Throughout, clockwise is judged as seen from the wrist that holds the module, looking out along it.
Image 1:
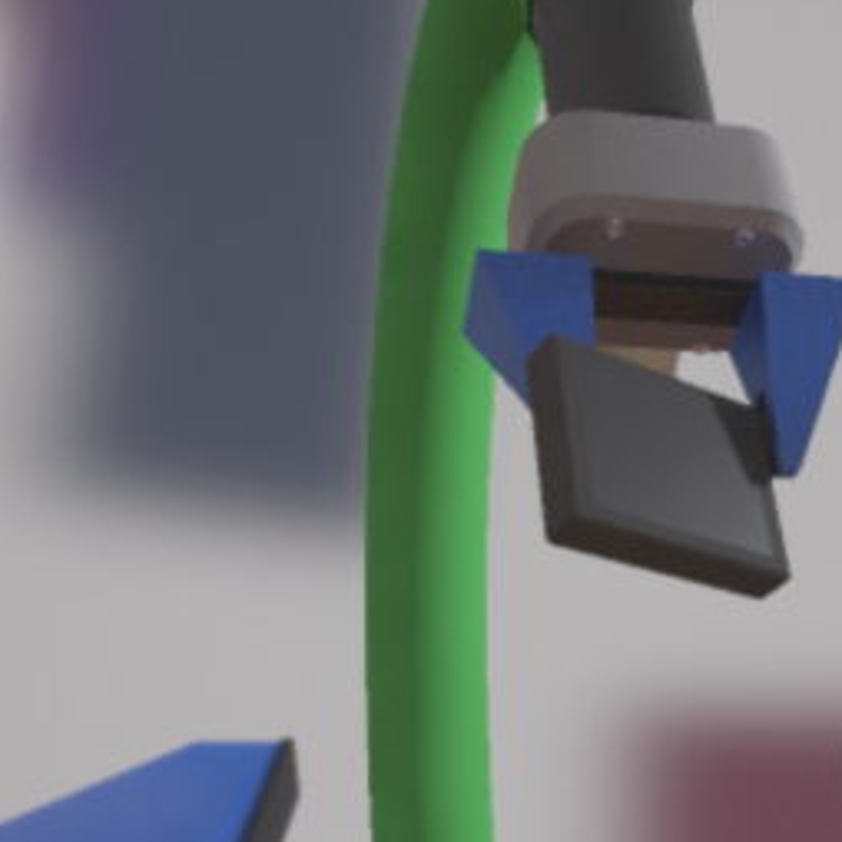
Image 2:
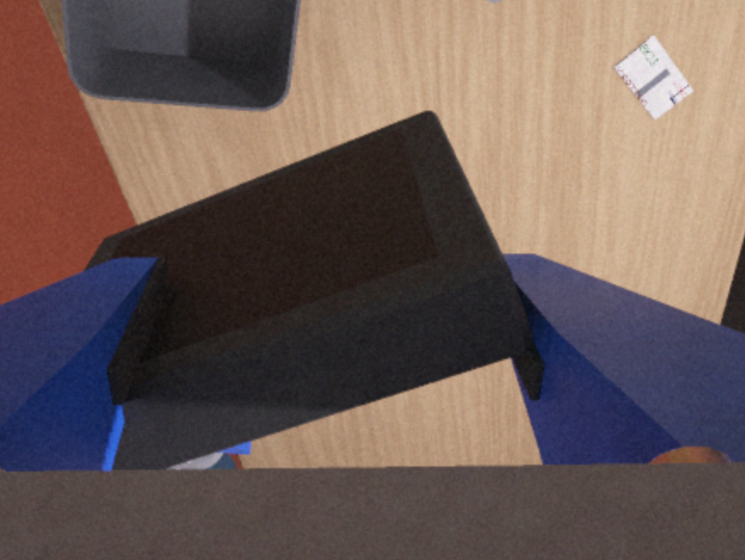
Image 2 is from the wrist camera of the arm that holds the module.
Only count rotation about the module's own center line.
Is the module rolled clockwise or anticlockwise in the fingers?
Anticlockwise
